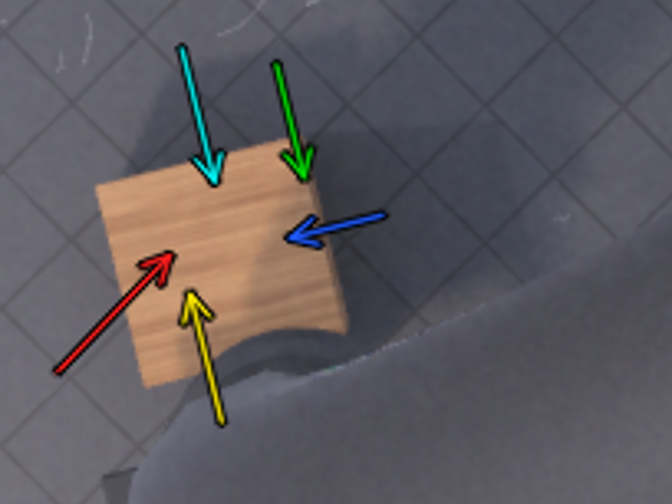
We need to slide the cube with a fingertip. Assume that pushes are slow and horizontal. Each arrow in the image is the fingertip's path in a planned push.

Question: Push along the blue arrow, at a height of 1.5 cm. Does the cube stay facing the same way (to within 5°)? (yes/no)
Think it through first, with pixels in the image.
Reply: The push goes from [383, 215] to [290, 237].
In the image, it goes mostly left.
The center of mass is at [227, 254]. Projected to the push's height, it's at [230, 251].
The push's line passes through the center of mass.
Pushing left, through the center of mass, slides it with almost no turn.
Answer: yes
